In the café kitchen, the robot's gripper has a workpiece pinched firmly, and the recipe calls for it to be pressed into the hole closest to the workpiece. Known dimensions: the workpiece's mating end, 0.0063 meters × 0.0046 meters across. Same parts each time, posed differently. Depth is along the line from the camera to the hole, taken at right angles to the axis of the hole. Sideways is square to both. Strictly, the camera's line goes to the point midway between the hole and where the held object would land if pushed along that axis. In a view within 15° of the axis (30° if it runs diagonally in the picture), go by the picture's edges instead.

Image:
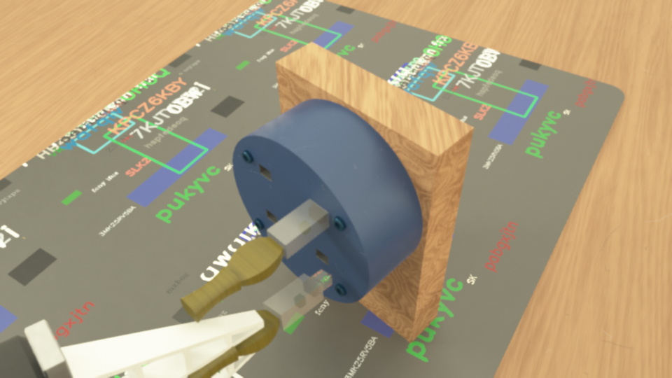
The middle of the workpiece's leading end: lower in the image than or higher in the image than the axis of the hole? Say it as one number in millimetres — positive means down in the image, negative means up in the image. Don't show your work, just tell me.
7.8
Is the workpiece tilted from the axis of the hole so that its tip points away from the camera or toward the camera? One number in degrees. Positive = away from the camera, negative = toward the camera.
7
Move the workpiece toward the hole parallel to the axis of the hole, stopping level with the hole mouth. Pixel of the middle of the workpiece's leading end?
[335, 269]

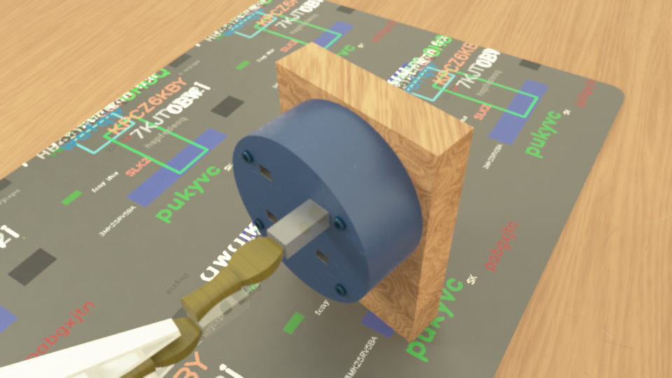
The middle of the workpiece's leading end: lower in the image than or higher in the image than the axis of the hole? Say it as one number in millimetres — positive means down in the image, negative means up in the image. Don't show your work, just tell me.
-8.9
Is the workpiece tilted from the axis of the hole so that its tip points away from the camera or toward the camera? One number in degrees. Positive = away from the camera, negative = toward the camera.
4
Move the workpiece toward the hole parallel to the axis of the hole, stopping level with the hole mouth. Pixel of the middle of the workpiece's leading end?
[305, 244]

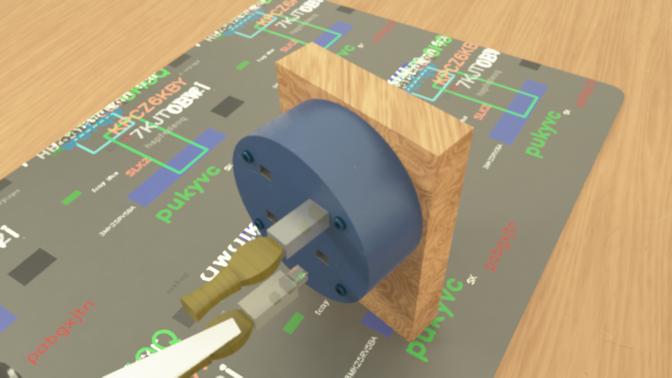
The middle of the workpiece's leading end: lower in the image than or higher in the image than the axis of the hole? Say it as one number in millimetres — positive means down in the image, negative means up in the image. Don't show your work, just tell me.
-0.1
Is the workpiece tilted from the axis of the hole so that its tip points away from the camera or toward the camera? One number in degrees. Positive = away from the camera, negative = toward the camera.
0
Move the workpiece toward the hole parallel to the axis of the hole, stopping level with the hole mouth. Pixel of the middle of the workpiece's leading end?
[321, 256]
